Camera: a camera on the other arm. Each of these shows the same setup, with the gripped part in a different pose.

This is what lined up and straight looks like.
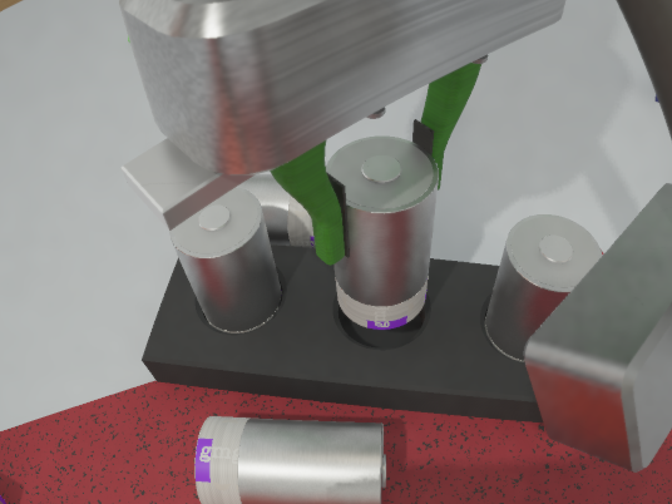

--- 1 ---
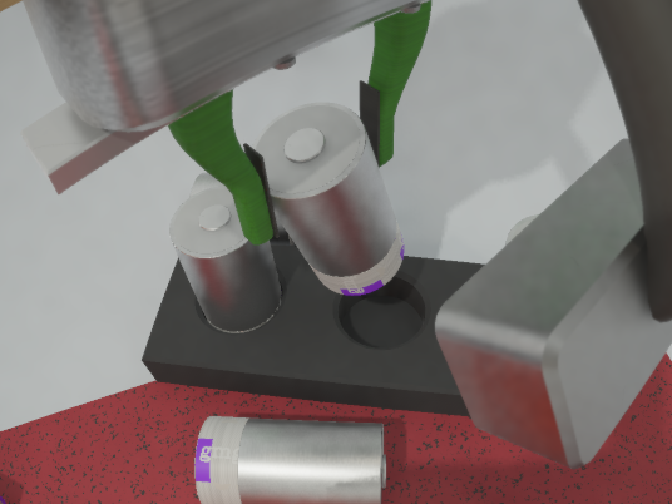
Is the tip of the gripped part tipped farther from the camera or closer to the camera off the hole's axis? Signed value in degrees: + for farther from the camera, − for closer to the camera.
10

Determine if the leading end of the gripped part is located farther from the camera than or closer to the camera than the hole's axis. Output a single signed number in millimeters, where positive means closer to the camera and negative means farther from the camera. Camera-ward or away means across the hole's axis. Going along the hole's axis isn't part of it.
-5.6

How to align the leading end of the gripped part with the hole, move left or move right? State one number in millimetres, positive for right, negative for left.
8.0

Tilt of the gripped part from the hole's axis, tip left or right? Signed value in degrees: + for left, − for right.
-12

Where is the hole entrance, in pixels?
(381,307)

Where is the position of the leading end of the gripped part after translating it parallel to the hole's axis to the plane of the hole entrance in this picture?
(360,295)

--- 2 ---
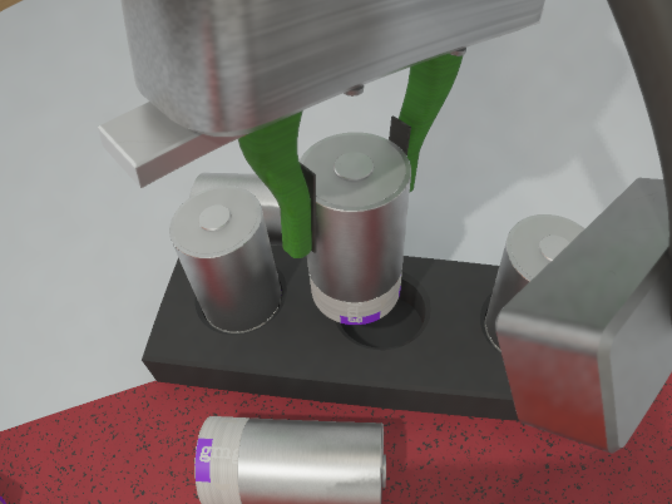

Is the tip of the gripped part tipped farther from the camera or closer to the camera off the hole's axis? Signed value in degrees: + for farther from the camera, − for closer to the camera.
2

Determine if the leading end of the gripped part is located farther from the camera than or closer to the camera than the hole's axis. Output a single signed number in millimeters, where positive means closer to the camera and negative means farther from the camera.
-2.0

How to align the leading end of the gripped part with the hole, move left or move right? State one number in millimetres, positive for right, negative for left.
9.5

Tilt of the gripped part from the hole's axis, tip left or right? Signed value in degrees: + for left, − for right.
1

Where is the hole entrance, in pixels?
(381,307)

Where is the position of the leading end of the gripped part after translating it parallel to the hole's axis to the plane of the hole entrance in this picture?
(357,303)
